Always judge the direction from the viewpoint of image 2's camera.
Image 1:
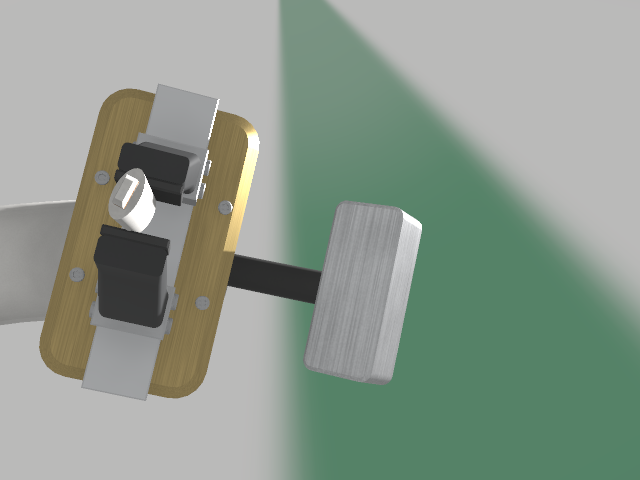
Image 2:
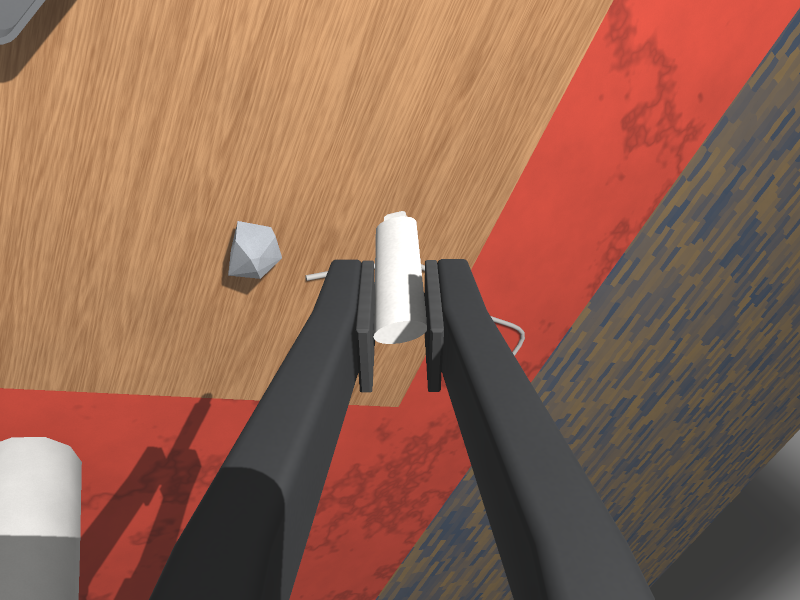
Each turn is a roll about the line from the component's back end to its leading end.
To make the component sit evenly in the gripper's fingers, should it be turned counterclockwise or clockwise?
clockwise
